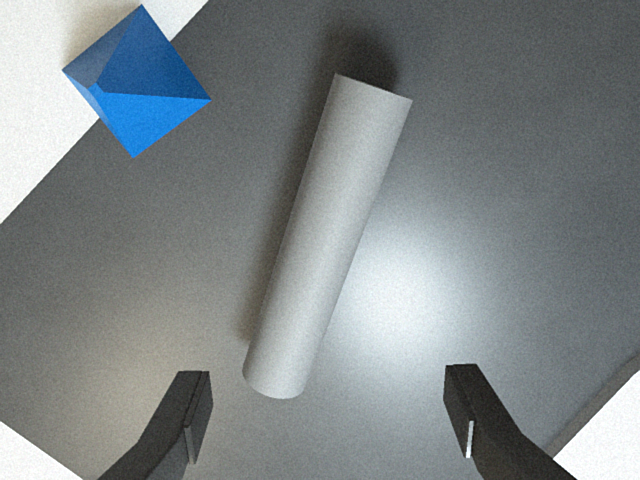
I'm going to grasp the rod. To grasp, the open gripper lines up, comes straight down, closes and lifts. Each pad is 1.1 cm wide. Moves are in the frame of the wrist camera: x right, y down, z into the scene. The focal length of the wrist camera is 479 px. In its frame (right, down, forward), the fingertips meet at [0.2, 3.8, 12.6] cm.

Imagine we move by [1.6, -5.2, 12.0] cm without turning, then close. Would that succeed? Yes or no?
No

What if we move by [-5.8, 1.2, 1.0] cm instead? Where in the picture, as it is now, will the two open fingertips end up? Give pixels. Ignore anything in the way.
[15, 419] and [230, 413]

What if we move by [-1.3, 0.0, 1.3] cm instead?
[176, 374] and [387, 368]

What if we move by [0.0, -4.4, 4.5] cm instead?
[240, 225] and [411, 220]
